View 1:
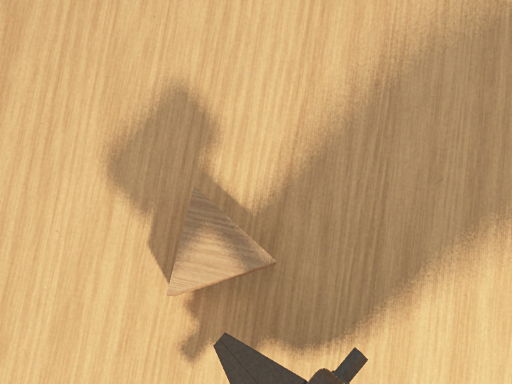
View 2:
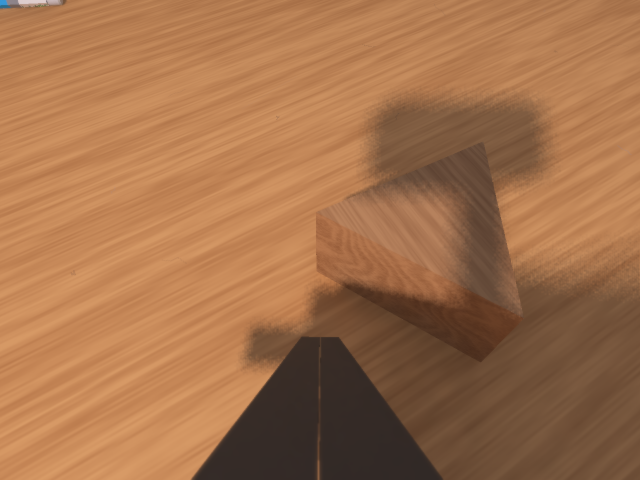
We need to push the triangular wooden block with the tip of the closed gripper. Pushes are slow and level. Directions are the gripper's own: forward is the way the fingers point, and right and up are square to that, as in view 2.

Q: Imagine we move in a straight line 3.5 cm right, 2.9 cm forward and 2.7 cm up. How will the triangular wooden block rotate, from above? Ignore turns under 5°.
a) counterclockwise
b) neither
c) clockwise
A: b
